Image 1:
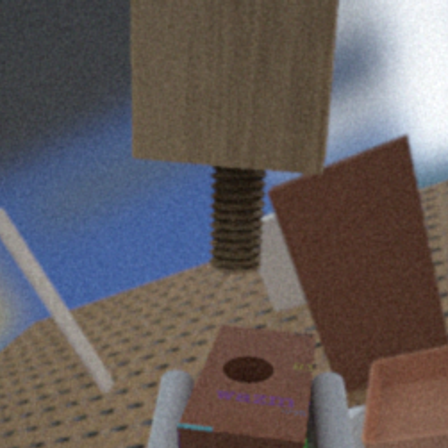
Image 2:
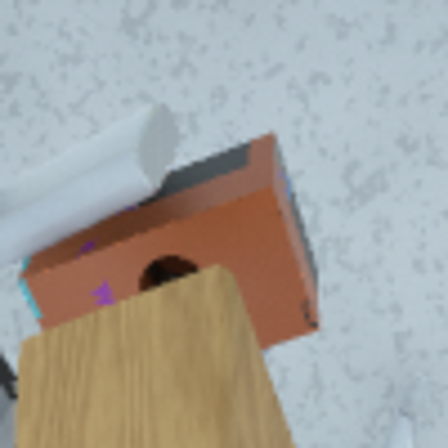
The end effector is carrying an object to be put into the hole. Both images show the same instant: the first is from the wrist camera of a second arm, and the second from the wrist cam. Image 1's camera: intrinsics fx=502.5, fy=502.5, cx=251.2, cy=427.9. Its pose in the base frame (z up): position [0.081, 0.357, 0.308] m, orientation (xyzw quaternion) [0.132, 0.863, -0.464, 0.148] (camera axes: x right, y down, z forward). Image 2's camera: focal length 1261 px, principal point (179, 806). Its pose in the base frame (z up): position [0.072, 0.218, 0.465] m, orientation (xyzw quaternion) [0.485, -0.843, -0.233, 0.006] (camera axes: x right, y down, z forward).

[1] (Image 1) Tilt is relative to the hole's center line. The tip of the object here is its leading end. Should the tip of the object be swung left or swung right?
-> It should be swung right.
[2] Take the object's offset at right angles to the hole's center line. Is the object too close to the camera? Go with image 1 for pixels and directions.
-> No.
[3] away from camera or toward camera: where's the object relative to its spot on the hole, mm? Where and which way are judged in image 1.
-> away from camera, 2.0 mm
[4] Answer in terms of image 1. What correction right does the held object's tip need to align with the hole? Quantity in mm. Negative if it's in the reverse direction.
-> 3.1
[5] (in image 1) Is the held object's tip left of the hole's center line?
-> yes
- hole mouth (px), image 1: (248, 369)
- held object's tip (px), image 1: (235, 266)
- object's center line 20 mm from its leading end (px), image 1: (240, 145)
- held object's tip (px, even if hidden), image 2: (163, 334)
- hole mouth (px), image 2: (173, 291)
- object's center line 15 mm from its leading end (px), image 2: (162, 388)
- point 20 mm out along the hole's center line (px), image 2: (163, 354)
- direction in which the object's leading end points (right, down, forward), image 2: [0.00, -0.73, 0.68]
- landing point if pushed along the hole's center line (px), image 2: (174, 267)
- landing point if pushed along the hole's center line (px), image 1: (233, 364)
